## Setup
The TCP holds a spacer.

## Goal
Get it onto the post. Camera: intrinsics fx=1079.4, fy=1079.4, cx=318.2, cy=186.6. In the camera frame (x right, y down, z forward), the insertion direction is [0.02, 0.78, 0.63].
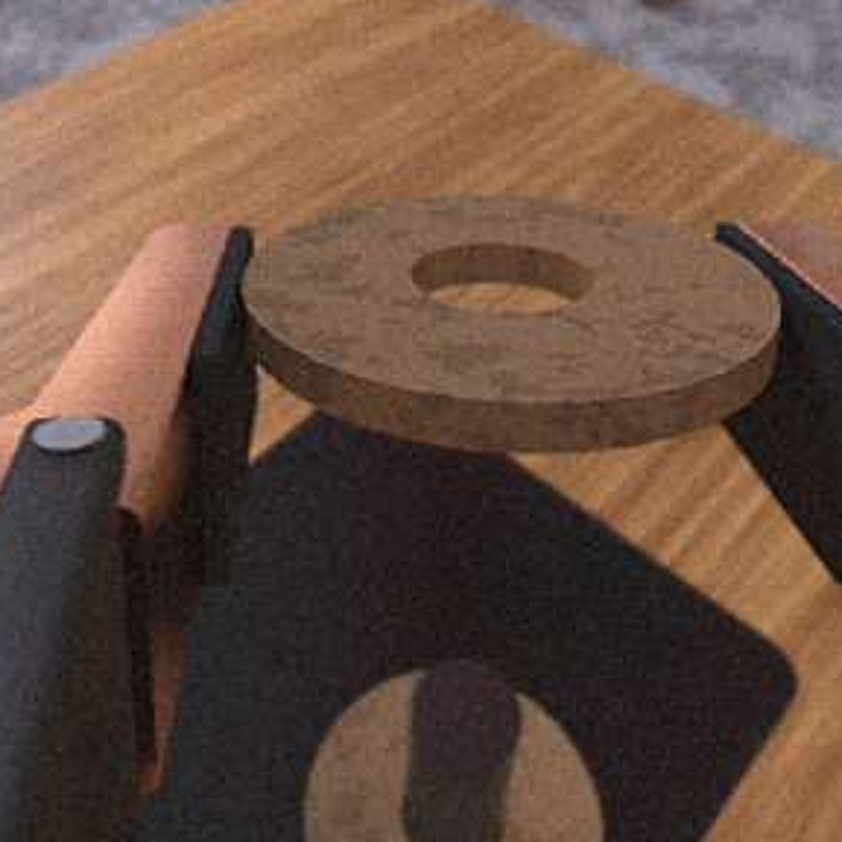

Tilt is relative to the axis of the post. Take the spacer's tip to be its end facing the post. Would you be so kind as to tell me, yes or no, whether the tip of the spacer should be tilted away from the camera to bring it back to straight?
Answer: Yes
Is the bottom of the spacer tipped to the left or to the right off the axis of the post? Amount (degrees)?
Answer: 4 deg right
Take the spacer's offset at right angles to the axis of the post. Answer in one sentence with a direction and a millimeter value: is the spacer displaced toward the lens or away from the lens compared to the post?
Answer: It is displaced 1.8 mm toward the lens.
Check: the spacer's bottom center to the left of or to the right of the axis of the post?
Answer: Left
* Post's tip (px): (466, 711)
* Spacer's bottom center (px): (499, 317)
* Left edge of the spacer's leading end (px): (253, 299)
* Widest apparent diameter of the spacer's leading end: 532 px
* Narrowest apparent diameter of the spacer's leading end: 223 px
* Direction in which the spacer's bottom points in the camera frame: [0.02, 0.95, 0.30]
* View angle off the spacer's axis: 66 deg
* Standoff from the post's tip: 90.1 mm
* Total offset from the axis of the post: 2.8 mm
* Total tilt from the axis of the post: 22 deg
